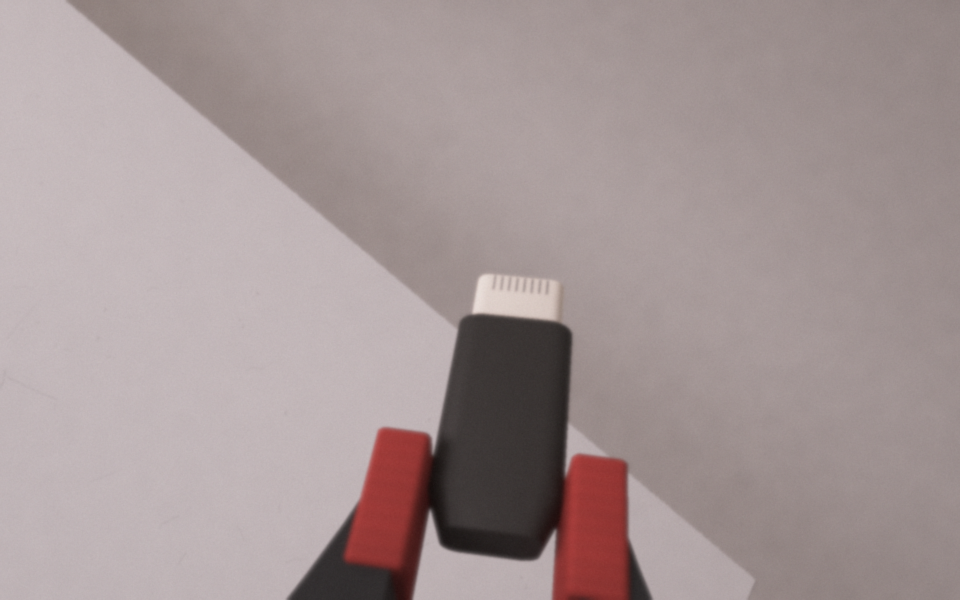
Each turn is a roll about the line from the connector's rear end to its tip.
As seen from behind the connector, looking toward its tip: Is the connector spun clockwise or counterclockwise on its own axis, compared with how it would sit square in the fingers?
Counterclockwise
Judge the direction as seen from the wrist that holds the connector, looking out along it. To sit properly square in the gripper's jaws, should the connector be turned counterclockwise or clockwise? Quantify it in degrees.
2.1 degrees clockwise
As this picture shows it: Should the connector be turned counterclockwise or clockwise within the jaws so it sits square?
Clockwise
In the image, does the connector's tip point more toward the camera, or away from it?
Away
